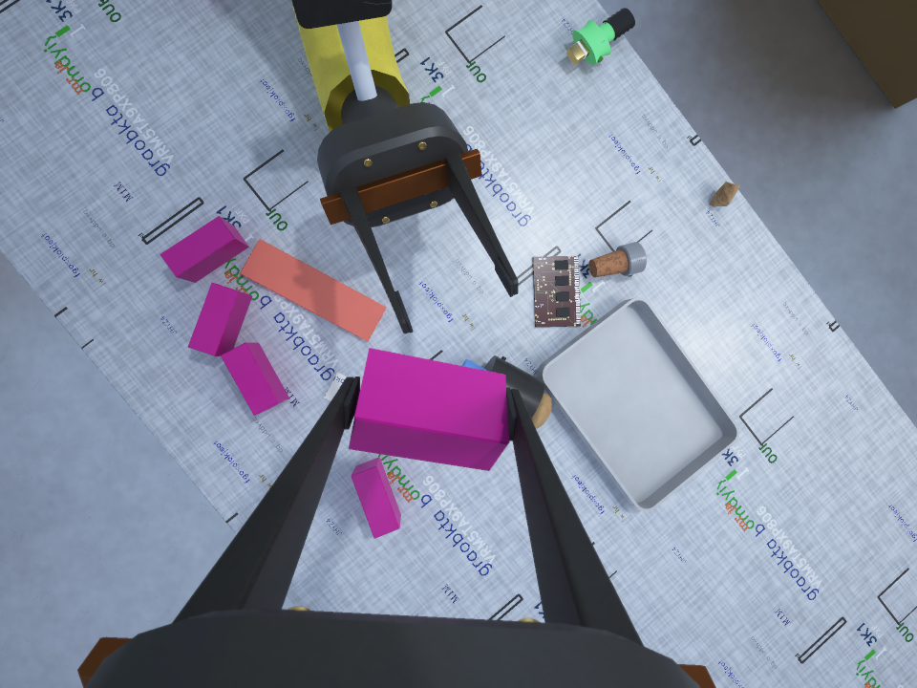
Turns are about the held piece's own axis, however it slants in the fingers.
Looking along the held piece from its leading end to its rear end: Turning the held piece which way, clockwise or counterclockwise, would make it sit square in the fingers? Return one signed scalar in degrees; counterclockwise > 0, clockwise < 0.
-10.4
